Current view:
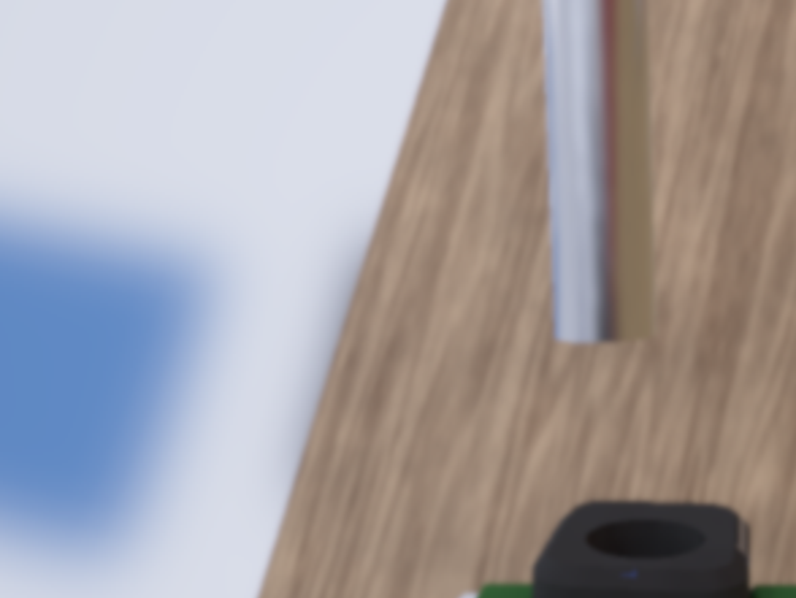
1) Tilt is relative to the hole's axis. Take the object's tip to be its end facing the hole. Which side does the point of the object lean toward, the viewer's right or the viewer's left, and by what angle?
The viewer's right, 2°
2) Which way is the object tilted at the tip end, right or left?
Right
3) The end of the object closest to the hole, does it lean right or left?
It leans right.
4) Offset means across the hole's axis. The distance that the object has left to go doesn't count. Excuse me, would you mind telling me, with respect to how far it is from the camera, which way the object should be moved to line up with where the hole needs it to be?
Nearer the camera
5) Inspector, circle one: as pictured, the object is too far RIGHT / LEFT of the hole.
Left
